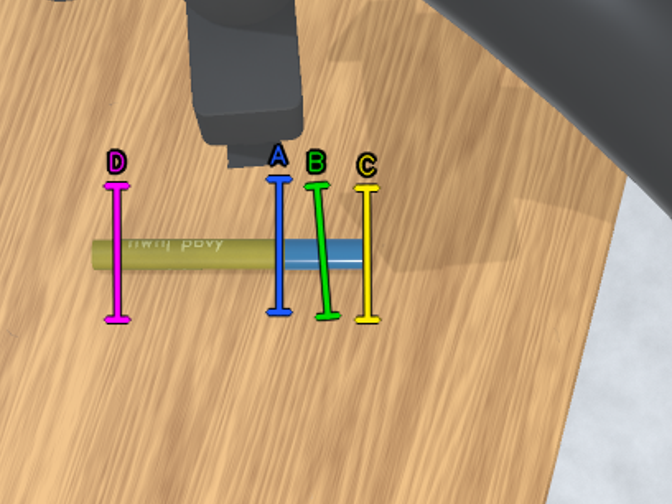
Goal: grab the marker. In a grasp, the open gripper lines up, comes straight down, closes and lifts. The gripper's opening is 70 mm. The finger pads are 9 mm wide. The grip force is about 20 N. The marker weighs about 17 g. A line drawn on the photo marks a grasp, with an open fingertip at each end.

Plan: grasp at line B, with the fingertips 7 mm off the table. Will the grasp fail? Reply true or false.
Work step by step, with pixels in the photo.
Open fingertips: (316, 185) and (327, 316)
Way in: clear.
The fingers overlap it by 9 mm from their tips.
Width at the pads: 16 mm
Once gripped, the pads press on it head-on.
Weight: about 17 g
Center of mass: (228, 254), 49 mm horizontally from the middle of where it's gripped
The pads can hold that.
Answer: false
